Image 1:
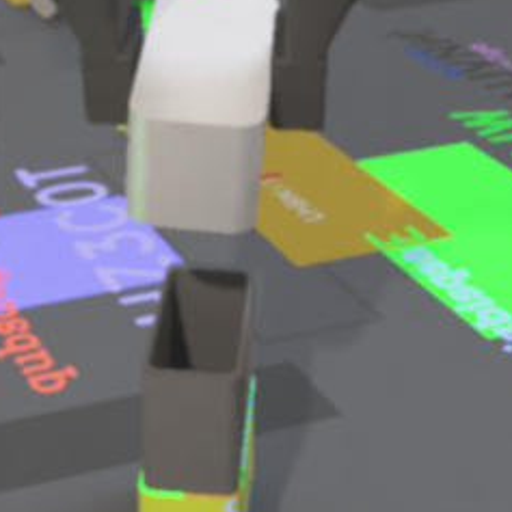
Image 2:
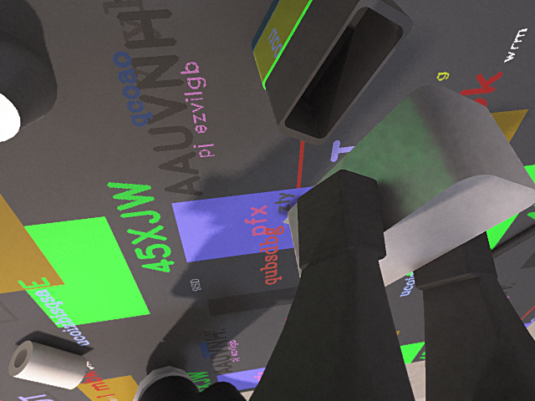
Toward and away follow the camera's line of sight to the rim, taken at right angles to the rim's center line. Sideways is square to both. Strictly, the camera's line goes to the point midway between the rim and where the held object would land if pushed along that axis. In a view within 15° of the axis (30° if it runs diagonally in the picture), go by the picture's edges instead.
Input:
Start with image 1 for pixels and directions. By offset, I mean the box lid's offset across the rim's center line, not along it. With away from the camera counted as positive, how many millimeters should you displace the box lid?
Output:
3 mm

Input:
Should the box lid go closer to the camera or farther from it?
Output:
Farther

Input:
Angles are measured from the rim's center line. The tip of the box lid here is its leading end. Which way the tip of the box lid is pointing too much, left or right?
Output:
It points too much to the left.

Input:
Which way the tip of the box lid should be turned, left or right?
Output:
It should be turned to the right.

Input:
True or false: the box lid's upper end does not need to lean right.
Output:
true

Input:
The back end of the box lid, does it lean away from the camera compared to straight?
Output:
No

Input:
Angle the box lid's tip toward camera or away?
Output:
toward
